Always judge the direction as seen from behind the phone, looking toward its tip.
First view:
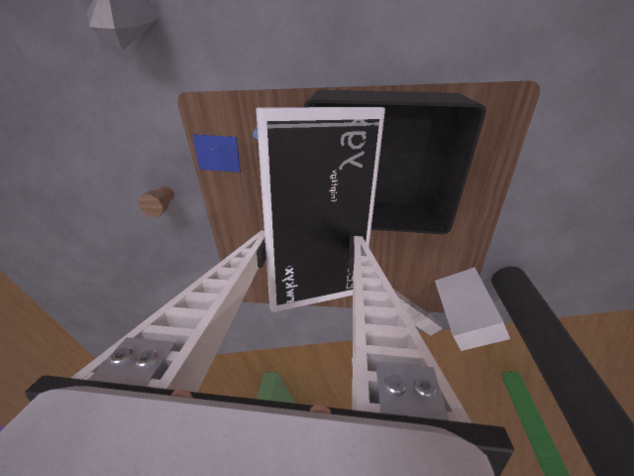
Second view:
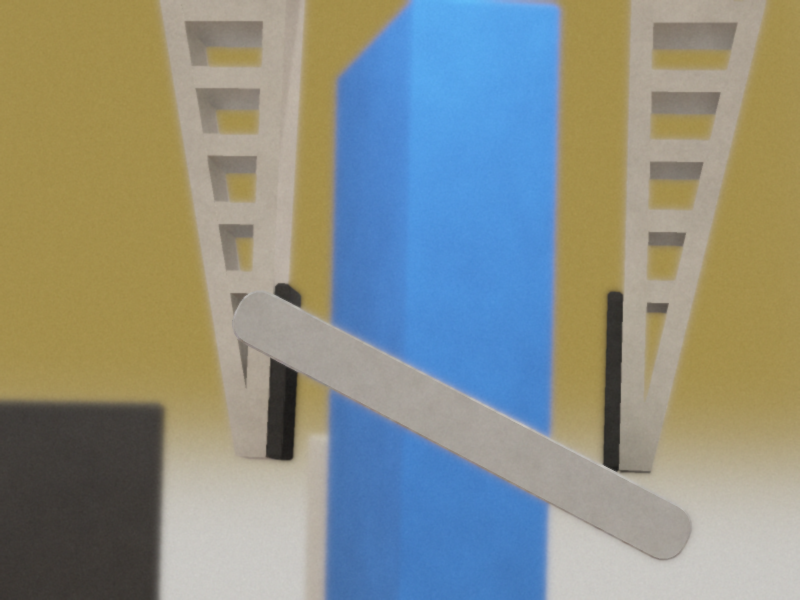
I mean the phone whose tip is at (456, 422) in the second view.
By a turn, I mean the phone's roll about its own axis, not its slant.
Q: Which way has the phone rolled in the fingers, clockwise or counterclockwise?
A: counterclockwise

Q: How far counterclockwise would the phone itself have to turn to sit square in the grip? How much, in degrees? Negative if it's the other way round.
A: -26
